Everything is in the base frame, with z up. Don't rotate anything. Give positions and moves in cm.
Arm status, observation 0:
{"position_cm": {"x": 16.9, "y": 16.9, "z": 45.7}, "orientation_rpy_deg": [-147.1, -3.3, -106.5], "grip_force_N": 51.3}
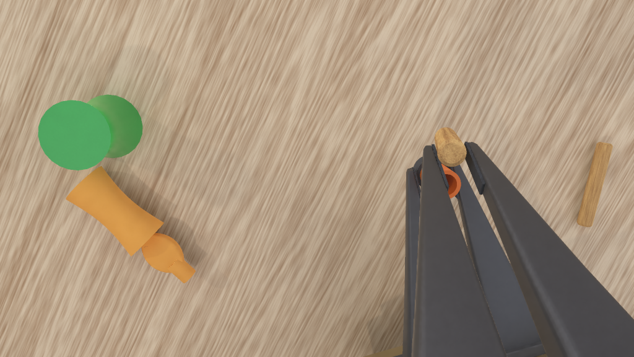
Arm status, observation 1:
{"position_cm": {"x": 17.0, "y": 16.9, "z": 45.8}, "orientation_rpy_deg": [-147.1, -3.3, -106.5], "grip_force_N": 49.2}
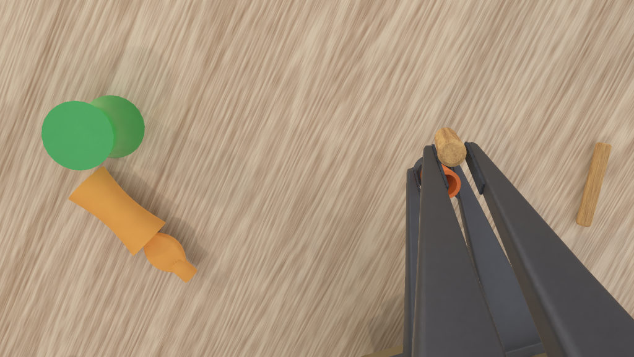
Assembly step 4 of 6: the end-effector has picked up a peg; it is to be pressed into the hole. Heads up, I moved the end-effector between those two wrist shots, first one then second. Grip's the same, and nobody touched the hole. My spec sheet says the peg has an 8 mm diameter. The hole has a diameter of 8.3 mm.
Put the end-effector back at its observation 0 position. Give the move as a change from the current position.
{"x": -0.1, "y": 0.0, "z": -0.1}
